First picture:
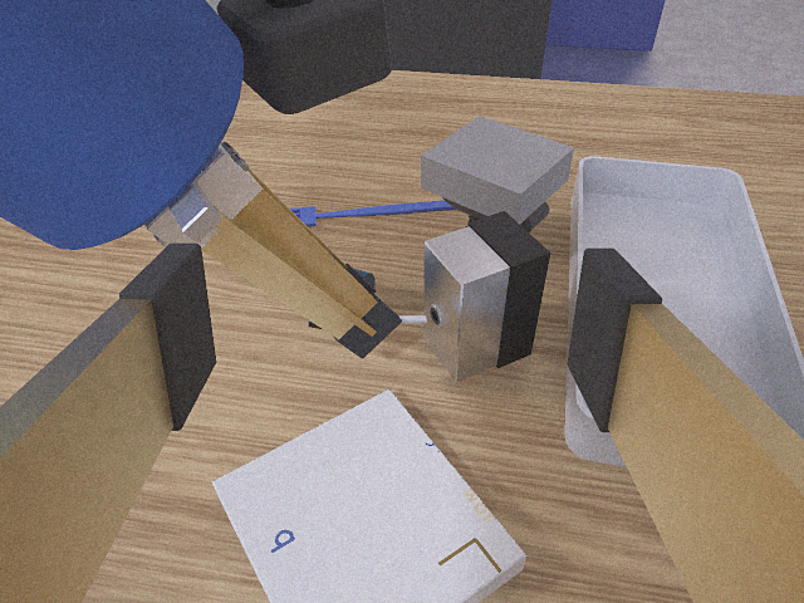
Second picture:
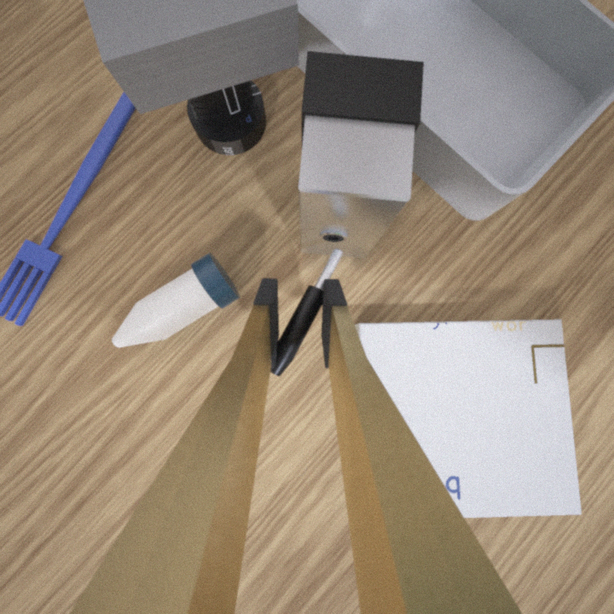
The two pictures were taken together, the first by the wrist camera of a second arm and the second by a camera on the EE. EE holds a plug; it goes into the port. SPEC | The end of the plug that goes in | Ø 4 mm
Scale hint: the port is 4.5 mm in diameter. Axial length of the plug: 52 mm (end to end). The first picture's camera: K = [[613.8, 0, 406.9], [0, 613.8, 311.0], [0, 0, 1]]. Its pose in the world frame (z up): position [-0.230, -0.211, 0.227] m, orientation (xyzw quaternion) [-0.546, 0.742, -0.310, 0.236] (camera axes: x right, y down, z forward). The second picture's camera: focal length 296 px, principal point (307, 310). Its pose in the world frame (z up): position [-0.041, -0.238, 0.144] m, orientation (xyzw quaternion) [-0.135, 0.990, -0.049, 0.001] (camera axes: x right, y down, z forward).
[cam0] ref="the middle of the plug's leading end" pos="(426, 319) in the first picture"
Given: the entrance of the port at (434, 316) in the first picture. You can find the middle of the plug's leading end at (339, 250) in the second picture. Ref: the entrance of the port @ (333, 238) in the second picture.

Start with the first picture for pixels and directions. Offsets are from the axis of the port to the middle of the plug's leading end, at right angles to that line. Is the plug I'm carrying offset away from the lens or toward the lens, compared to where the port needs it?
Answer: It's offset toward the lens.
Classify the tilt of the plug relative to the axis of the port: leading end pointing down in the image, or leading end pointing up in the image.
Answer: down
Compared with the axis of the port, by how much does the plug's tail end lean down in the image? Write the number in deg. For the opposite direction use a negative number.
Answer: -20
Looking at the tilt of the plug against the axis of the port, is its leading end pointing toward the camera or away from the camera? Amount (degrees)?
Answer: 12 deg toward
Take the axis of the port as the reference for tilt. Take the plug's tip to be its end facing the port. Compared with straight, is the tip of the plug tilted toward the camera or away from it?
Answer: The tip is tilted 12° toward the camera.
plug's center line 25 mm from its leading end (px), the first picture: (370, 320)
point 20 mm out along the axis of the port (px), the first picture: (395, 330)
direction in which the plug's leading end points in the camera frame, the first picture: [0.99, -0.01, 0.10]
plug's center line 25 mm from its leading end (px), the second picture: (309, 306)
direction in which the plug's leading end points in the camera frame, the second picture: [0.47, -0.87, 0.16]
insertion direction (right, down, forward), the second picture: [0.09, -0.99, 0.10]
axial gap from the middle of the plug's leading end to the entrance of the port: 5.6 mm
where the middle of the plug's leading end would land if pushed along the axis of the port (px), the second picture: (340, 236)
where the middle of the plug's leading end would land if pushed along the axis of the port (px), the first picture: (437, 315)
